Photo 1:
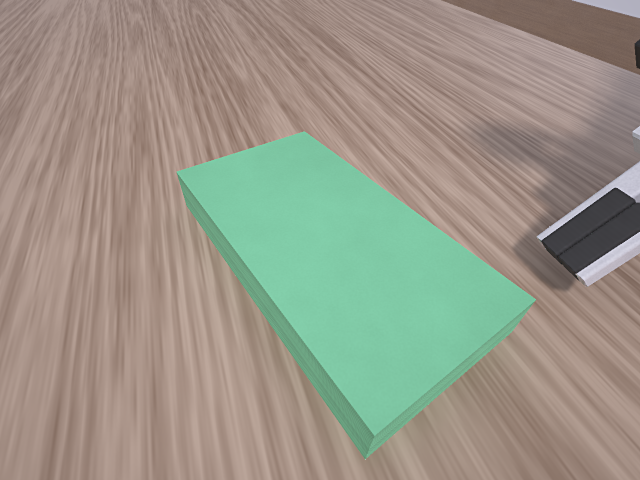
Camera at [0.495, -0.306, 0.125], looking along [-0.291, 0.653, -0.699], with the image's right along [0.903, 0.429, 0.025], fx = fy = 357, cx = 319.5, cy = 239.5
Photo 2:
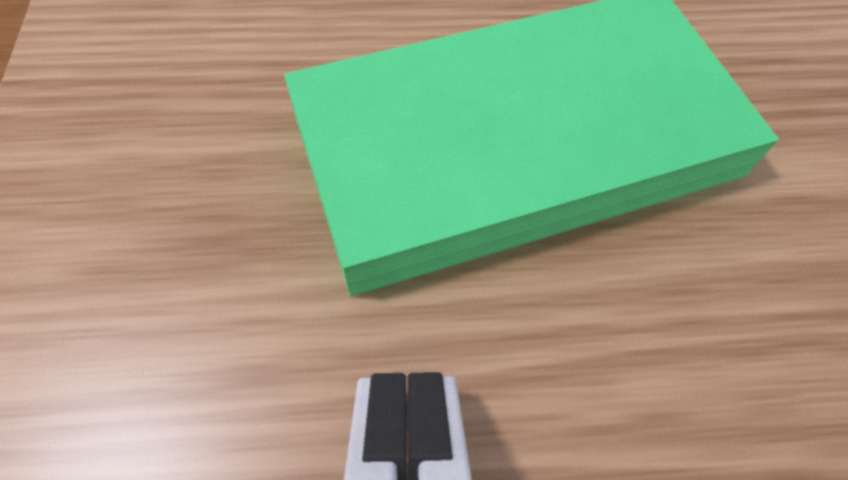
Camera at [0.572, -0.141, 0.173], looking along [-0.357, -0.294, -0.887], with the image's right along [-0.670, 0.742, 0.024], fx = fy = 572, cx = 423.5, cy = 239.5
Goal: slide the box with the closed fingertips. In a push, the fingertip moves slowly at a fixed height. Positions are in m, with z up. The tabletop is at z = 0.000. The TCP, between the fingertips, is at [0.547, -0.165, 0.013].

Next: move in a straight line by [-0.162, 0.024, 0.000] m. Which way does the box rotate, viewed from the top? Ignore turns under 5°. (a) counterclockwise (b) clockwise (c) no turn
a

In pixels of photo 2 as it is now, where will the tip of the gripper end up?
[756, 107]

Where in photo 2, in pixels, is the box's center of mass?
[520, 126]
